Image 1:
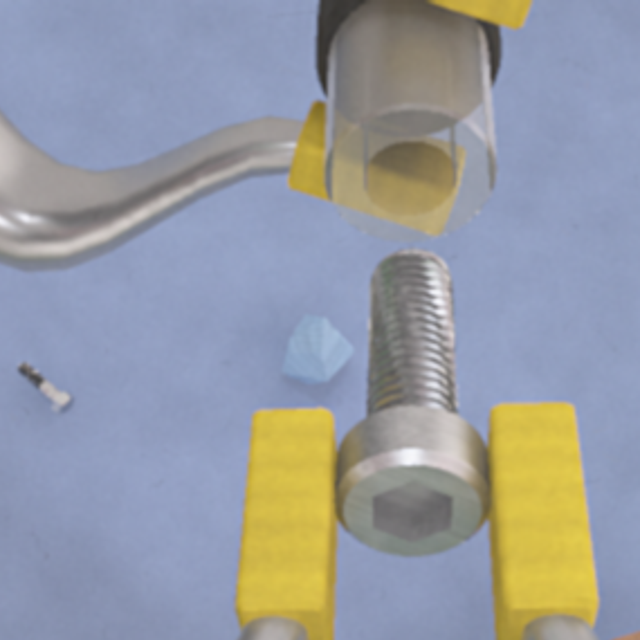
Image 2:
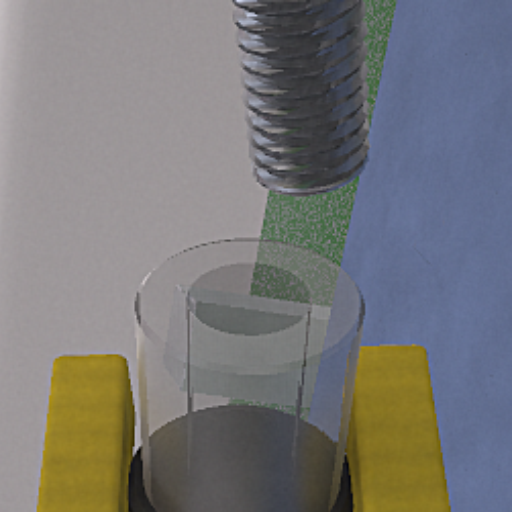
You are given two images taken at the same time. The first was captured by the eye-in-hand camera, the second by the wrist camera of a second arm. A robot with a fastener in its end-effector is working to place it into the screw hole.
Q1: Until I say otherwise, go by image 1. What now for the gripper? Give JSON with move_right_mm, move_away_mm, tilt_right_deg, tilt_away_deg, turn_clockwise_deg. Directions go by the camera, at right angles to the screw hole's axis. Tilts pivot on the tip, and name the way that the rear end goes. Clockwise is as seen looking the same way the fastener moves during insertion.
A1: {"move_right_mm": 0.1, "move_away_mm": -3.8, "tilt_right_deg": 0, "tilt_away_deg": 9, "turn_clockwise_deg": 0}
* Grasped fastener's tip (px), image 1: [411, 281]
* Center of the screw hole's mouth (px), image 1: [410, 179]
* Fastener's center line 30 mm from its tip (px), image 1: [412, 511]
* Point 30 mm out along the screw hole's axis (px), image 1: [414, 422]
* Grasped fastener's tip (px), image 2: [309, 165]
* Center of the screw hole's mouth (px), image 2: [249, 297]
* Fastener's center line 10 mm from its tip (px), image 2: [299, 15]
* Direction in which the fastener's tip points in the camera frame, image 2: [0.19, 0.66, 0.73]
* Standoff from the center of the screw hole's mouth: 9.9 mm
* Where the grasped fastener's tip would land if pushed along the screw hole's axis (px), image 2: [298, 289]
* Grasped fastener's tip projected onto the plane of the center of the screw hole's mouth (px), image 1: [409, 210]
